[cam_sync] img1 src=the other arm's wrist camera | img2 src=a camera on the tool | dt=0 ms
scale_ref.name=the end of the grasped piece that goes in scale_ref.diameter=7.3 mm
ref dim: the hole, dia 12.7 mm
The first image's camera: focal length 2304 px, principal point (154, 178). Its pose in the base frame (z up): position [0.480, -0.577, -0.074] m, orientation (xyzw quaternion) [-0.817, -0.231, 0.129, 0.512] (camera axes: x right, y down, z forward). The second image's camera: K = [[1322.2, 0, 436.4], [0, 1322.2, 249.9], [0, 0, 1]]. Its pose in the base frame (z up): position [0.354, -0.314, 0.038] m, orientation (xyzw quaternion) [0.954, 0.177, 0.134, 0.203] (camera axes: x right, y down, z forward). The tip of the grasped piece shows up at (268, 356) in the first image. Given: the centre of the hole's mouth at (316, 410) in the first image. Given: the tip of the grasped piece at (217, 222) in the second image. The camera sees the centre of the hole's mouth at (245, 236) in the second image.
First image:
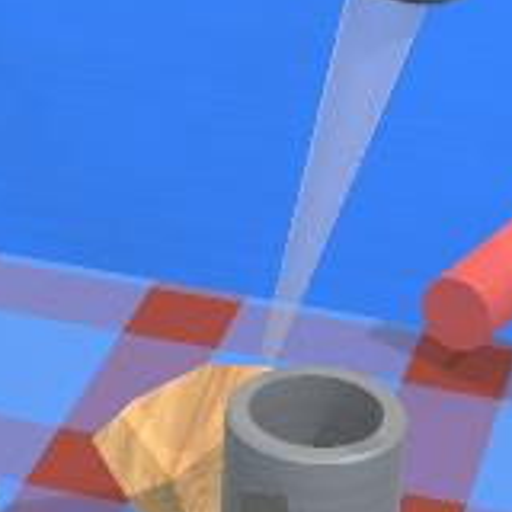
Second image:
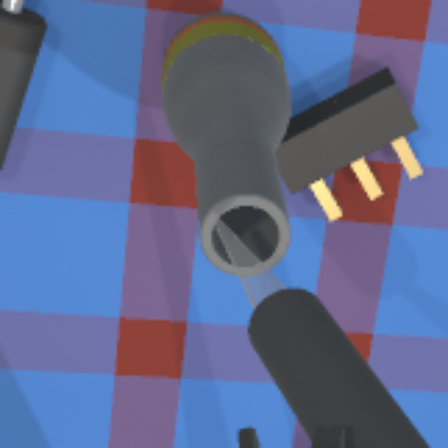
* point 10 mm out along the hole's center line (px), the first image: (322, 317)
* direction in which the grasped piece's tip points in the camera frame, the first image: [-0.25, 0.85, 0.46]
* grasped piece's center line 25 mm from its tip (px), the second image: (257, 280)
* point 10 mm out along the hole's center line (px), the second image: (248, 260)
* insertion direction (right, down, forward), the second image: [-0.18, -0.43, 0.88]
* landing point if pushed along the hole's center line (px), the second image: (216, 216)
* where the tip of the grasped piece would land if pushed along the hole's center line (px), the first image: (267, 379)
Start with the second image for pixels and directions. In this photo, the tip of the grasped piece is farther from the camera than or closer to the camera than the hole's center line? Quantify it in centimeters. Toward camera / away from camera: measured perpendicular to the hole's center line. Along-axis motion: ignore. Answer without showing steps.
0.49 cm closer
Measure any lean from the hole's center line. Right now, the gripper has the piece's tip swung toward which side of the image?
Left
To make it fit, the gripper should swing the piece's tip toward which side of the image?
Right
